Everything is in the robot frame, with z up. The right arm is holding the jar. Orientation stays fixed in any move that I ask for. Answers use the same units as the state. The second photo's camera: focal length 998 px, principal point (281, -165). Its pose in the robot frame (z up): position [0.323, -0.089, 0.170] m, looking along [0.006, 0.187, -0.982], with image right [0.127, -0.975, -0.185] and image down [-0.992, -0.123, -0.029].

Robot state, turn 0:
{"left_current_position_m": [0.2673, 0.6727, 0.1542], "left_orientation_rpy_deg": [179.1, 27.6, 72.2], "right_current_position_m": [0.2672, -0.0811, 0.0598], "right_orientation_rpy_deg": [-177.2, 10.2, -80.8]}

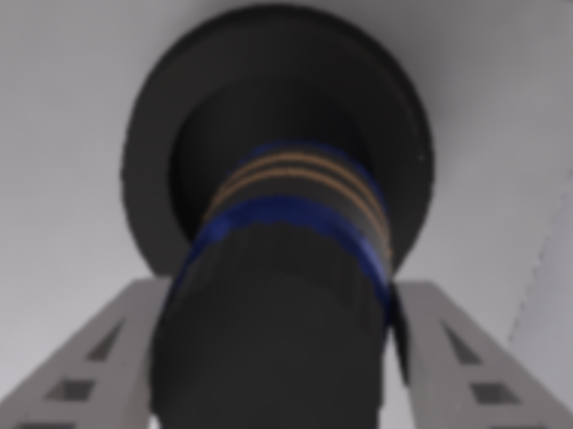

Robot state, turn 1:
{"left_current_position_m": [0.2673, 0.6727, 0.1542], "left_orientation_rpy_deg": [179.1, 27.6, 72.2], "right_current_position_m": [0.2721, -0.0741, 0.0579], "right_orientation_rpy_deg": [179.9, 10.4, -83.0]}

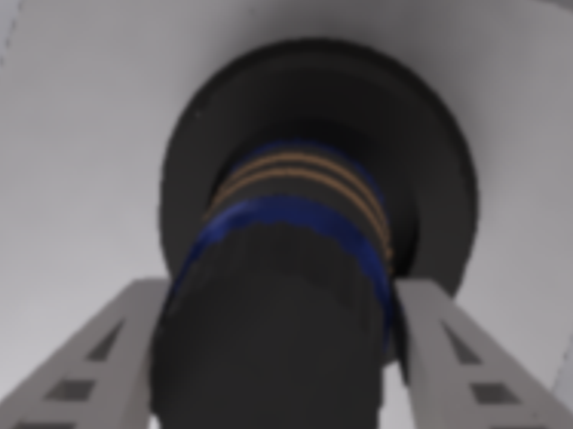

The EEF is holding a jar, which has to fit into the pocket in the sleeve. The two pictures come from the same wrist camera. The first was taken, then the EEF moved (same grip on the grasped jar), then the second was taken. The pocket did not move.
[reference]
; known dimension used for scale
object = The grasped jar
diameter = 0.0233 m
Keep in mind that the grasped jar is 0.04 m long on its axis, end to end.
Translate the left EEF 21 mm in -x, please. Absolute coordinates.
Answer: [0.2463, 0.6727, 0.1542]
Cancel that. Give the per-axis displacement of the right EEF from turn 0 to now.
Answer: [0.0049, 0.0070, -0.0019]
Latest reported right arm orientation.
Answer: [179.9, 10.4, -83.0]
